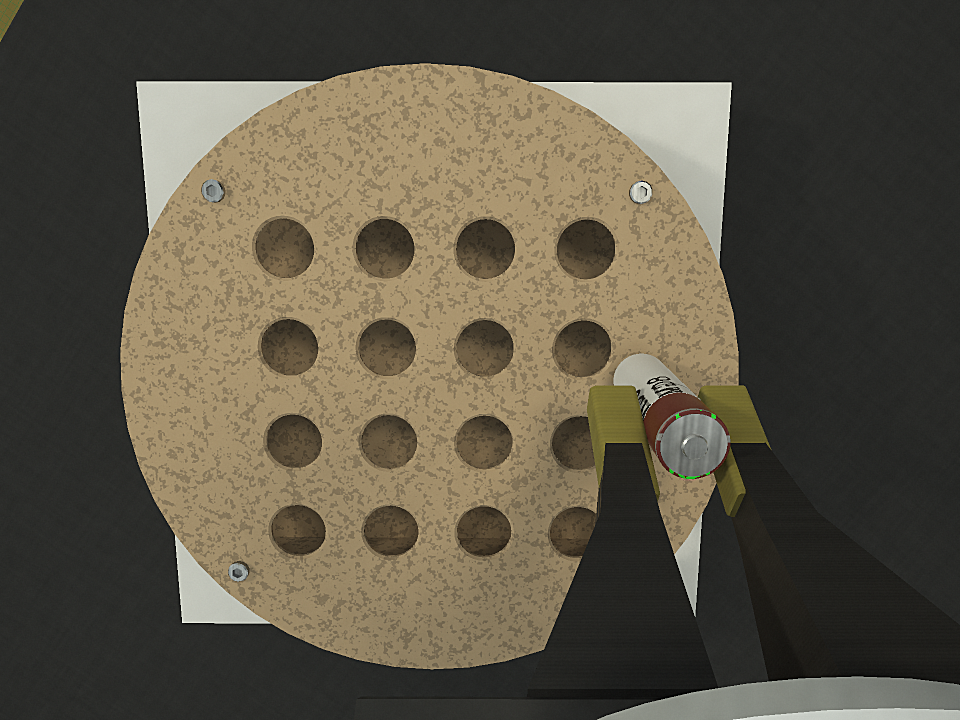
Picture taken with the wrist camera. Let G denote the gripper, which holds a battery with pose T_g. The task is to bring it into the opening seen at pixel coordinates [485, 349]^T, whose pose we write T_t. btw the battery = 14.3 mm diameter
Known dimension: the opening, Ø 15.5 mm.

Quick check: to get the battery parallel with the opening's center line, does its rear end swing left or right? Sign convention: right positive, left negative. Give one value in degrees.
+1.2

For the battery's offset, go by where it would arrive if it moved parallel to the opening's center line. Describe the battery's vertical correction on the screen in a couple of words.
Move it up

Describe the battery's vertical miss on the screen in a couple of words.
Too far down

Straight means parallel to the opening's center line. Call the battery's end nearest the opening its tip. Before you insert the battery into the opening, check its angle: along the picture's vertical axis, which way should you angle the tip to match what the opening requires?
Down

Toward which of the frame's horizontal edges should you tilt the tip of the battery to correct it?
Toward the bottom edge

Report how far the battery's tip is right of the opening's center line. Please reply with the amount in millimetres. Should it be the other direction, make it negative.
+41.5

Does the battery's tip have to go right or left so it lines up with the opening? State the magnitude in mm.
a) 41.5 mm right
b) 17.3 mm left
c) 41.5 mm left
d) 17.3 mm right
c
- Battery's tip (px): (640, 379)
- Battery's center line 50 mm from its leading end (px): (693, 445)
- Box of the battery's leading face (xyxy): [613, 353, 666, 404]
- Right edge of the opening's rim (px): (513, 349)
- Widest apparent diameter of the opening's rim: 57 px
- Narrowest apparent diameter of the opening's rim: 56 px
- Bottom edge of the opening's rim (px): (485, 377)
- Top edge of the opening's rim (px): (485, 320)
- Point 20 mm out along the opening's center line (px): (485, 362)
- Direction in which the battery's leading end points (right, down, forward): [0.03, -0.23, 0.97]

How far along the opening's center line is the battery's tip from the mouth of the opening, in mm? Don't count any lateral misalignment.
Hard to tell from nearly end-on: about 0 to 5 mm. A look from the side would settle it.
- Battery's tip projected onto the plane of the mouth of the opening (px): (638, 377)
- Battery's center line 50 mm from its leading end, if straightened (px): (700, 433)
